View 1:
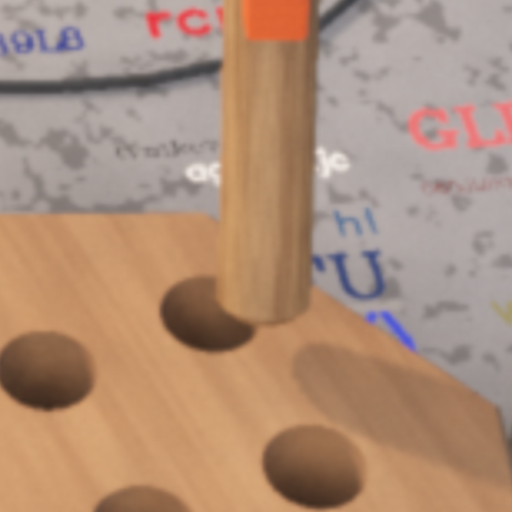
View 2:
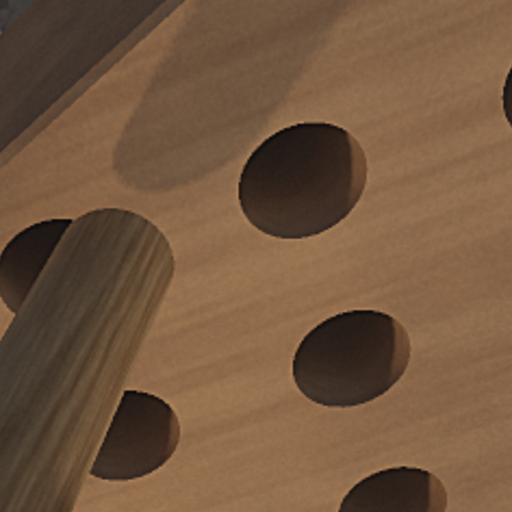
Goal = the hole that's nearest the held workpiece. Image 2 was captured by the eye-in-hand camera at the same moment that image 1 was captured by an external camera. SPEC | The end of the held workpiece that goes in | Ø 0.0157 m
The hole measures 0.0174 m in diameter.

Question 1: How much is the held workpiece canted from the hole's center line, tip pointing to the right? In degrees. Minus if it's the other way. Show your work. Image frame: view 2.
Tip at [118, 255]
30 mm back along its center line: [58, 374]
If it were straight, that would be at [155, 380]
The difference has a component of 93.5 px to the left
At about 8.7 px/mm, that's 93.5 / 8.7 = 10.7 mm
Its rear end leans asin(10.7 / 30) = 21° that way, so its tip points to the right
Answer: 21
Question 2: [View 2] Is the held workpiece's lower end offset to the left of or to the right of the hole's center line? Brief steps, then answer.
Tip at [118, 255], hole at [56, 273]
Gap along the axis ≈ 8.8 mm
Pushed straight in, it lands at [109, 224]
Its miss has a component of 63.8 px to the right
Scale that way ≈ 7.19 px/mm
Offset = 63.8 / 7.19 = 8.9 mm
Answer: Right
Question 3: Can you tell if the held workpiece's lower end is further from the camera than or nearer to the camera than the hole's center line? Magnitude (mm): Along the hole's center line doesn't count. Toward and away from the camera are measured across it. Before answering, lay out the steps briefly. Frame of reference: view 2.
View 2: tip at [118, 255], hole at [56, 273]
View 1: tip at [264, 310], hole at [210, 313]
Let g be the gap along the axis, d the offset away from view 2's camera, and s the offset to the right in view 2
s ≈ 8.9 mm
In view 2 it looks -0.6 mm out along the axis: 0.5 g + 0.86 d - 0.04 s = -0.6
In view 1 it looks 1.8 mm out along the axis: 0.67 g - 0.34 d - 0.66 s = 1.8
Solving: g = 8.7 mm, d = -5.4 mm
Answer: 5.4 mm nearer
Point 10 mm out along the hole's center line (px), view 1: [214, 274]
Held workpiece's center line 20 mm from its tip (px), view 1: [266, 201]
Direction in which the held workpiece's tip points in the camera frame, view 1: [0.02, 0.96, 0.29]
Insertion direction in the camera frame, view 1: [0.01, 0.78, 0.62]
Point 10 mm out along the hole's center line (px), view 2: [64, 310]
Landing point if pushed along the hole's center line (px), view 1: [259, 344]
